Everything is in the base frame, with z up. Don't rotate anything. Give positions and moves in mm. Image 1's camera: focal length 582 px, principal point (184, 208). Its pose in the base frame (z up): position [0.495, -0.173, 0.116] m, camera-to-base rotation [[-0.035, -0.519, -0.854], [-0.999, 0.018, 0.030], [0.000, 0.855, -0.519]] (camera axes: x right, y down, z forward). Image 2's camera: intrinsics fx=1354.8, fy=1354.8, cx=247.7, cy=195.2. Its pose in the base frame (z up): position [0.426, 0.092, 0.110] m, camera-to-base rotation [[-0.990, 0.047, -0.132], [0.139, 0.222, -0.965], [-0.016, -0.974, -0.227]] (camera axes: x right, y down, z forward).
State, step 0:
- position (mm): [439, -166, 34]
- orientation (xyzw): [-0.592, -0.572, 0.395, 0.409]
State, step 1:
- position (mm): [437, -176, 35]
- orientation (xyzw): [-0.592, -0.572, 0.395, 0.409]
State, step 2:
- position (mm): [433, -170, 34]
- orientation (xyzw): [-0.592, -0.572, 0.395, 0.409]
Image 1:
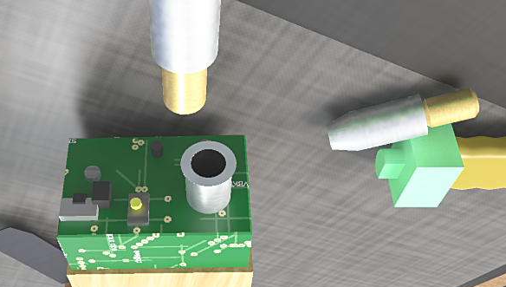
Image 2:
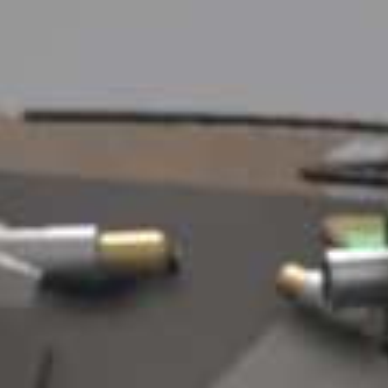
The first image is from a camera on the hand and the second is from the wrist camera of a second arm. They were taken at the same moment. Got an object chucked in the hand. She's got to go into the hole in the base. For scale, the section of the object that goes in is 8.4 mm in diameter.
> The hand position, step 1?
[437, -176, 35]
